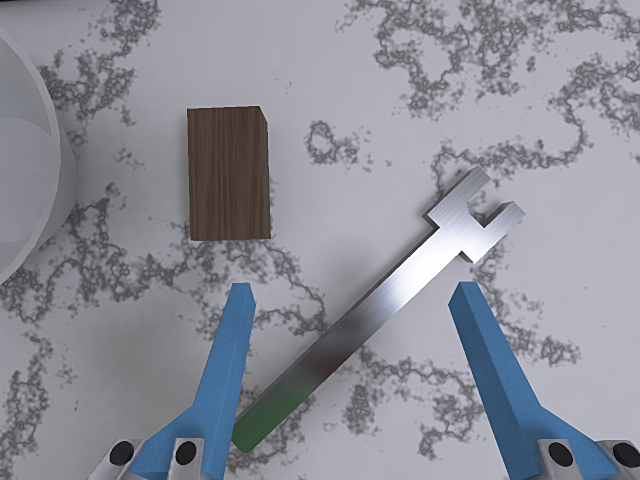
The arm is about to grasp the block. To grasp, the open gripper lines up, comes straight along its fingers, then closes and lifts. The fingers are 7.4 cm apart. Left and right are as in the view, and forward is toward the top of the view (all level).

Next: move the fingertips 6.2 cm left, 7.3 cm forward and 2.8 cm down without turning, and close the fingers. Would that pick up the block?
No.

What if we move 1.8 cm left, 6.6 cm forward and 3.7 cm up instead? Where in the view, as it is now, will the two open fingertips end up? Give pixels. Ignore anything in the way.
[151, 58] and [442, 53]

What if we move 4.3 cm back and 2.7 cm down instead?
[266, 379] and [428, 379]
